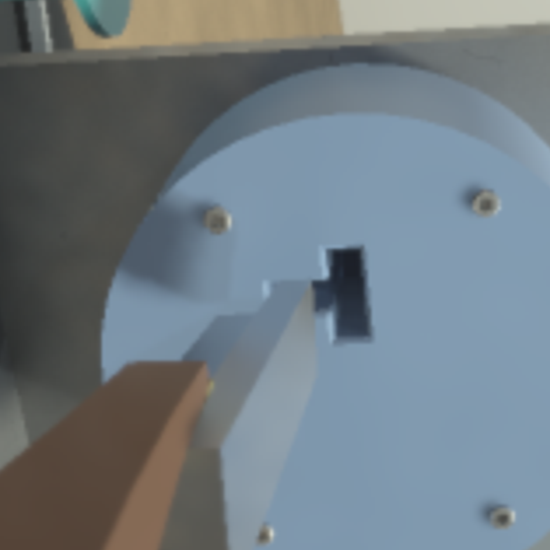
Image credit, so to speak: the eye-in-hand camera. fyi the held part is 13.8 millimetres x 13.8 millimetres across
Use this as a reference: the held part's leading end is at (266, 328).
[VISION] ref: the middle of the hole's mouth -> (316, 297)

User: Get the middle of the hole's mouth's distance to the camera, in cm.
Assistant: 21.0 cm
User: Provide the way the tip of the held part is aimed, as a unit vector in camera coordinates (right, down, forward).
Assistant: [-0.04, -0.27, 0.96]
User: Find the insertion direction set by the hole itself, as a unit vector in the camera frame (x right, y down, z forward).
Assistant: [-0.05, -0.43, 0.90]
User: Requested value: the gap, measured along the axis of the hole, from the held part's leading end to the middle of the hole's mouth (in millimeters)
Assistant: 11.1
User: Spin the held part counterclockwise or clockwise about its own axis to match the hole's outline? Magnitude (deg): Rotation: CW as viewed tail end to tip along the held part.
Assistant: 2° counterclockwise
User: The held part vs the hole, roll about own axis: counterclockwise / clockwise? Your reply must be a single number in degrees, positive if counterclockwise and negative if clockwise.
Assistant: -2
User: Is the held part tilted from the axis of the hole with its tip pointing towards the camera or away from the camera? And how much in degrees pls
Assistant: 9° away
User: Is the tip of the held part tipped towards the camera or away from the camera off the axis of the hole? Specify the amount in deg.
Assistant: 9° away
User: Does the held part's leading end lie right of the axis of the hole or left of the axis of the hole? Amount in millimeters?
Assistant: 6.1 mm left
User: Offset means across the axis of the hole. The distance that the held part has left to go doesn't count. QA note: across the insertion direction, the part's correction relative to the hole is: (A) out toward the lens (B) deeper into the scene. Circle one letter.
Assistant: A
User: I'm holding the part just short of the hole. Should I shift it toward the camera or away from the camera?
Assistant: I should shift it toward the camera.
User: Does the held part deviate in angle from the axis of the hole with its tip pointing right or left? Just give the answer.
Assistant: Right
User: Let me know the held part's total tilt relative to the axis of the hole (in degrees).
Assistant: 10
